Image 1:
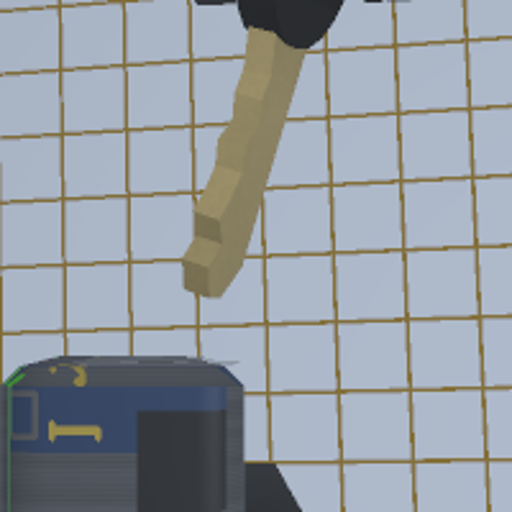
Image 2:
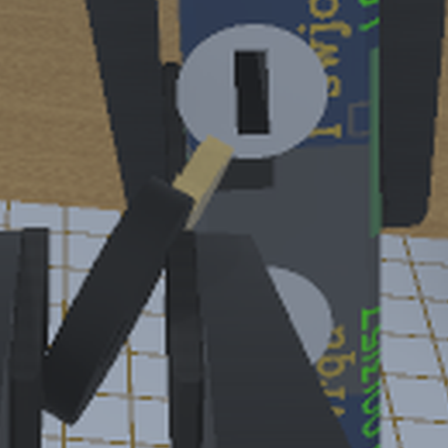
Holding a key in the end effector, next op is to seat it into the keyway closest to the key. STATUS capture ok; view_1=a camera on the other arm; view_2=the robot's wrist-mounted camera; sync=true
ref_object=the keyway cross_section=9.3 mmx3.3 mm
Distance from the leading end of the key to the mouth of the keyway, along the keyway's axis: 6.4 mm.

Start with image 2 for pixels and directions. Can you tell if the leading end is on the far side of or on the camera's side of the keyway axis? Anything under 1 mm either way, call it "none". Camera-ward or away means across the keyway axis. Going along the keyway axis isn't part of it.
far side
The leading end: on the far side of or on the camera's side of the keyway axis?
far side
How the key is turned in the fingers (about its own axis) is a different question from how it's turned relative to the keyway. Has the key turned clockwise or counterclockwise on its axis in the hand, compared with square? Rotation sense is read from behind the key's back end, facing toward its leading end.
clockwise
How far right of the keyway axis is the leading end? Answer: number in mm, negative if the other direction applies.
-4.7
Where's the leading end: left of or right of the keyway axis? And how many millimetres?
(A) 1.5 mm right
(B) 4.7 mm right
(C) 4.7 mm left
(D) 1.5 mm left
C
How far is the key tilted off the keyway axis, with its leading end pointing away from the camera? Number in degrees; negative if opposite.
13.1
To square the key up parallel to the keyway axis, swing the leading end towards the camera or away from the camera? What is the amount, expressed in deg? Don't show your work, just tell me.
towards, 13.1°
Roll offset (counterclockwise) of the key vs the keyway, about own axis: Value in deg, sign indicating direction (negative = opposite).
-26.7
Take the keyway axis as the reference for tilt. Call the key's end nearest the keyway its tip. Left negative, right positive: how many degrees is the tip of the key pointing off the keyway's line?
14.6°
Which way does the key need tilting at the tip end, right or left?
Left
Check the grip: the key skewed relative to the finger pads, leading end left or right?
right
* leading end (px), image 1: [202, 293]
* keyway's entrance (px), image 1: [156, 363]
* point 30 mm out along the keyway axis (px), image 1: [155, 28]
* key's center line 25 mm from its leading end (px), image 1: [280, 26]
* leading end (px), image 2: [212, 164]
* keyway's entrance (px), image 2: [252, 92]
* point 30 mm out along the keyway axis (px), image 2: [278, 263]
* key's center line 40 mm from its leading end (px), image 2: [87, 335]
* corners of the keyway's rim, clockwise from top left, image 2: [233, 50], [267, 48], [270, 133], [237, 135]
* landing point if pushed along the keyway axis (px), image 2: [209, 131]
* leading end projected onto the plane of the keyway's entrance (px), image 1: [202, 362]
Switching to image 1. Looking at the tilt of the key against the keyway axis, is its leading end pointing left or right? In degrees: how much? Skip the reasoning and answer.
left, 16.0°
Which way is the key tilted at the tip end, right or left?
Left
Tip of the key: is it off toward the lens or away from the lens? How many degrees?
Away from the lens, 11.3°
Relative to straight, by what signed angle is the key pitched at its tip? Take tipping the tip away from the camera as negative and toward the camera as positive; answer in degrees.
-11.3°
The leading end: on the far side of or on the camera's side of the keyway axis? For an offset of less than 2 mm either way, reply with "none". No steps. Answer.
far side
